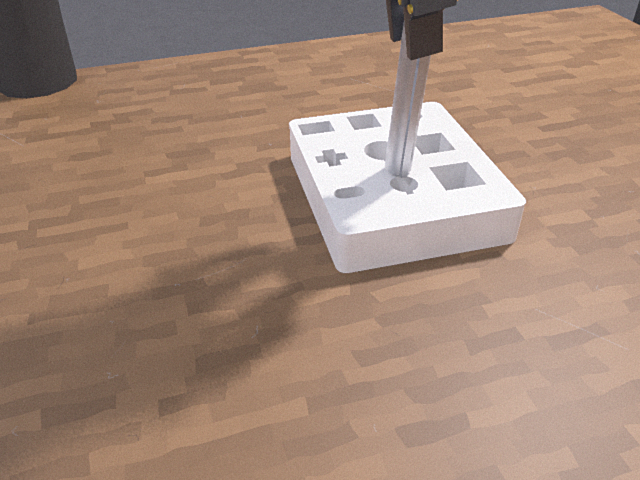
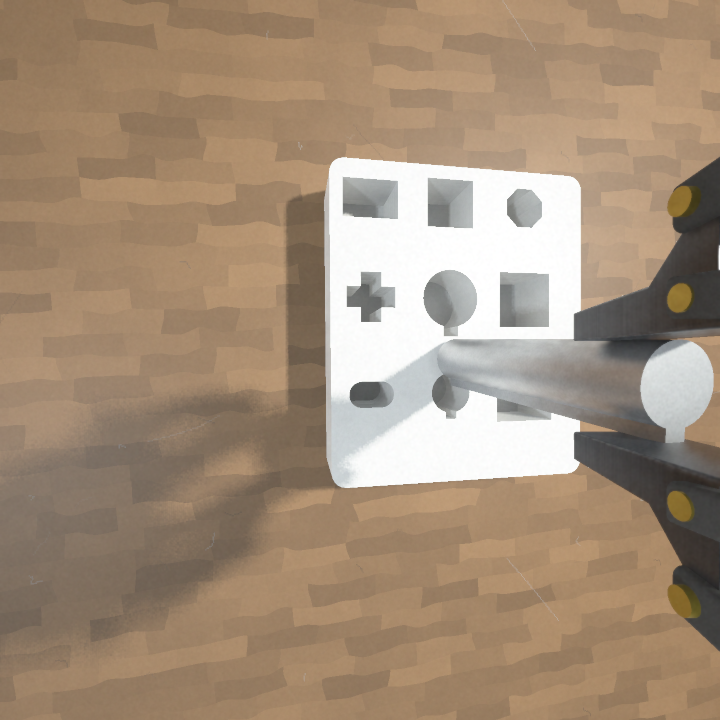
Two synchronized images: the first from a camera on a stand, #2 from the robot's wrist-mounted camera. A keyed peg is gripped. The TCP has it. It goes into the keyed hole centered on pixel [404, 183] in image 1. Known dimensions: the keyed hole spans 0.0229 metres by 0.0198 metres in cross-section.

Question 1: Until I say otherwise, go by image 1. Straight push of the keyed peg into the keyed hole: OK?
No. Swing the keyed peg's back end 3° left, pivoting on its leading end. Shift the keyed peg 5.5 mm right and 15.8 mm toward the camera. Then slide it straight in.
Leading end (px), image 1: (397, 167)
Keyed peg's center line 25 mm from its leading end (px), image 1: (402, 137)
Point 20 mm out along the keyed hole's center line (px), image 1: (406, 159)
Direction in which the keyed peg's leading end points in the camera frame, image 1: [-0.04, 0.75, 0.66]
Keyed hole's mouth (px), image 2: (451, 392)
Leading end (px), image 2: (455, 358)
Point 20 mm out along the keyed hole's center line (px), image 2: (469, 396)
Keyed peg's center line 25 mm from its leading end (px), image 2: (482, 362)
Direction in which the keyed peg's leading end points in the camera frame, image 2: [-0.21, -0.06, 0.98]
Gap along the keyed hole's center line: 3.2 mm
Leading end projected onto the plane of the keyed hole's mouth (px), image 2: (453, 358)
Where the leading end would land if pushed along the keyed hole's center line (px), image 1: (397, 171)
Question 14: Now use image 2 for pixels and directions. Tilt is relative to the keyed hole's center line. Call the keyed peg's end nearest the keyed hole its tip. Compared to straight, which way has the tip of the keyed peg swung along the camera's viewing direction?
Toward the camera
